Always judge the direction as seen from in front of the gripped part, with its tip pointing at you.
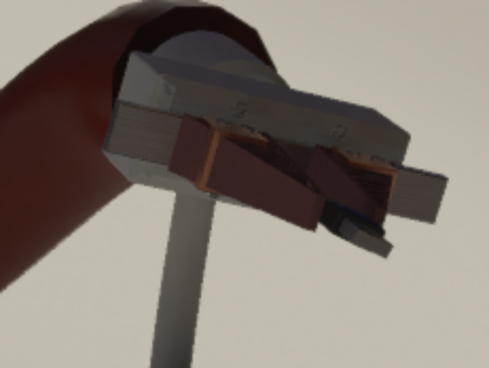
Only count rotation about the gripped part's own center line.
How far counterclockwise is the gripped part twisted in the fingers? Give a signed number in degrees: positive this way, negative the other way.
-13
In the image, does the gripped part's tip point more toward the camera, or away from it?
Toward
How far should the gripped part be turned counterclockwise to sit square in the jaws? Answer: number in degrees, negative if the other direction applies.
13
